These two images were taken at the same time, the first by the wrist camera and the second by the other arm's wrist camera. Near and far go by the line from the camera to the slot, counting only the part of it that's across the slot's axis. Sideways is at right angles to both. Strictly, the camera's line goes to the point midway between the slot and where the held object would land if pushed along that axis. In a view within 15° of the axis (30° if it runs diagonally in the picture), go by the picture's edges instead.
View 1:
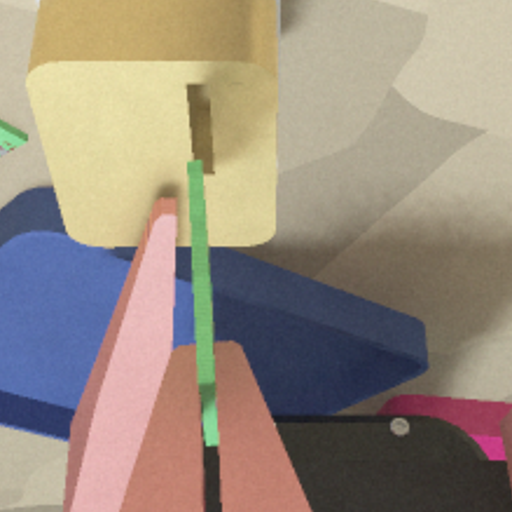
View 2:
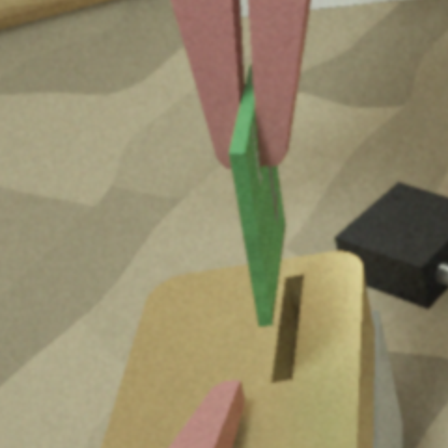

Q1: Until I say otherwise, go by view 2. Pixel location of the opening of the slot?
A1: [288, 325]
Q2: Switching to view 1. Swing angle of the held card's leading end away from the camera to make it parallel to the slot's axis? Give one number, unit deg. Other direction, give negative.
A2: 1
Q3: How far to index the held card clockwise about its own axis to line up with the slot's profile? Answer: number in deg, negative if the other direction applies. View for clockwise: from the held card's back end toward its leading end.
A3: 0
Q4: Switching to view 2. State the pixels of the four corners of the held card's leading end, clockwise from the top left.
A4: [273, 227], [286, 226], [273, 327], [258, 328]
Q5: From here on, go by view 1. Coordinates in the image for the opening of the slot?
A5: [201, 131]
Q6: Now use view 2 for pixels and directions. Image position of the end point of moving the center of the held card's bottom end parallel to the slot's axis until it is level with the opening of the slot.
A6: [287, 329]
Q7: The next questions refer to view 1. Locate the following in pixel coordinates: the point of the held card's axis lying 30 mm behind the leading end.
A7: [209, 401]
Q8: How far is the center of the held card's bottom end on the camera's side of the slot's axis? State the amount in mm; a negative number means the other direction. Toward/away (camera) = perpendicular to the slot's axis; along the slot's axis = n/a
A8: -1.0
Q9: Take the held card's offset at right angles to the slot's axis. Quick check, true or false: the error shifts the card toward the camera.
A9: False
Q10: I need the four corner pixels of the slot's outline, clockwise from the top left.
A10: [185, 82], [208, 82], [214, 174], [194, 174]
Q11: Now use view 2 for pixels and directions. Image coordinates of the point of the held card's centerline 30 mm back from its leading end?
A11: [248, 116]
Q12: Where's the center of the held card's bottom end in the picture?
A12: [273, 274]
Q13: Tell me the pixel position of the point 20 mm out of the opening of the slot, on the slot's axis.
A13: [263, 230]
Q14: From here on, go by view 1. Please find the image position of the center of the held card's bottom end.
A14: [198, 201]
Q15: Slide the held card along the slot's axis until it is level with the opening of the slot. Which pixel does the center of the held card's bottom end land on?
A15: [201, 134]
